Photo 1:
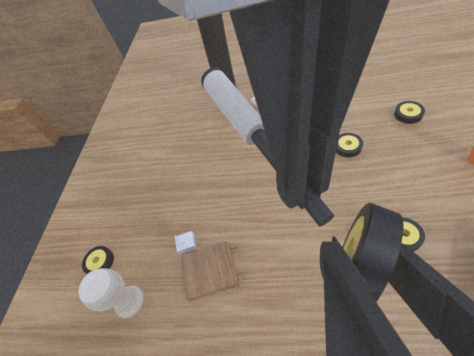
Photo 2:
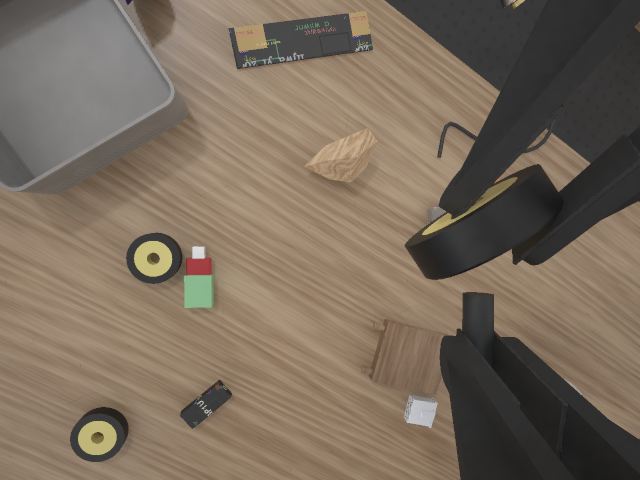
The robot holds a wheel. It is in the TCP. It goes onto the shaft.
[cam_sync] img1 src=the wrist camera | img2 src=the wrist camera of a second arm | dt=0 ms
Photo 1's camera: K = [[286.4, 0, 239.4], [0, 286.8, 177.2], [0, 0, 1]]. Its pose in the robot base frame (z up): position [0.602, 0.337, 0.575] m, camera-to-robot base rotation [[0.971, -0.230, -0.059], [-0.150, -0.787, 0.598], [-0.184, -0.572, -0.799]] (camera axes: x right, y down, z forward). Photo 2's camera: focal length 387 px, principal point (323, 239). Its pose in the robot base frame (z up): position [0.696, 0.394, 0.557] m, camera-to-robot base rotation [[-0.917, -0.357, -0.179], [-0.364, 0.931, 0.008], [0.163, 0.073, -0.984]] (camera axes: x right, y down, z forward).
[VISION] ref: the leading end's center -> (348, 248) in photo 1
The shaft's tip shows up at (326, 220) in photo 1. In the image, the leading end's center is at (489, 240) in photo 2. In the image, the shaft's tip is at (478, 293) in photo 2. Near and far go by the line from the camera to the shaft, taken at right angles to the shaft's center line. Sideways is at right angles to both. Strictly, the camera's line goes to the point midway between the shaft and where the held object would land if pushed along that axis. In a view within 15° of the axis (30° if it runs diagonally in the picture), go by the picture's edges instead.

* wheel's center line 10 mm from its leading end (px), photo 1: (373, 259)
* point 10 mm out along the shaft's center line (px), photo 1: (341, 238)
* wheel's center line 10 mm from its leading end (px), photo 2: (470, 212)
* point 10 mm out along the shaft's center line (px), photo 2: (478, 260)
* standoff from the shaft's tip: 16 mm
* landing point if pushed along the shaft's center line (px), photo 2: (489, 295)
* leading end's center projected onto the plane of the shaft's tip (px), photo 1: (325, 219)
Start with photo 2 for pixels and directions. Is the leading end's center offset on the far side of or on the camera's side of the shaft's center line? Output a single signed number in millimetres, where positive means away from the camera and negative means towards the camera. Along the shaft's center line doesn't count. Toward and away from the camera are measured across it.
-2
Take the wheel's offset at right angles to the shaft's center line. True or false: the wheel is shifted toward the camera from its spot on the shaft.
True
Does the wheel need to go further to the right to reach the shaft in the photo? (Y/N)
N
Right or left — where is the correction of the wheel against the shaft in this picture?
Left
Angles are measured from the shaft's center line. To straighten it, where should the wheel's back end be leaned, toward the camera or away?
It should be leaned away from the camera.
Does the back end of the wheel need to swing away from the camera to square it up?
Yes
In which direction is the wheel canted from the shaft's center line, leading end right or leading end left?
right
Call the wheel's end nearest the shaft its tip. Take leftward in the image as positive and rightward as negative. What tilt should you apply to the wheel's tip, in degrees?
31.2°
